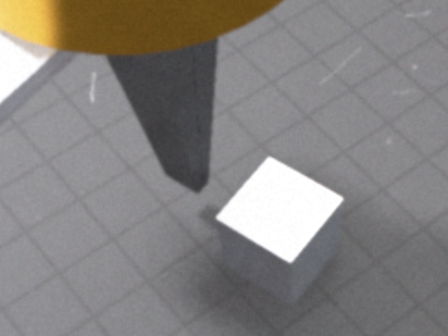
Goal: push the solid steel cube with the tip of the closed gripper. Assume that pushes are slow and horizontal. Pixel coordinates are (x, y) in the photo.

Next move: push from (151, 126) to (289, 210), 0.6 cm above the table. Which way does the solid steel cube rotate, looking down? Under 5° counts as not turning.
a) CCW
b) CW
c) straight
b
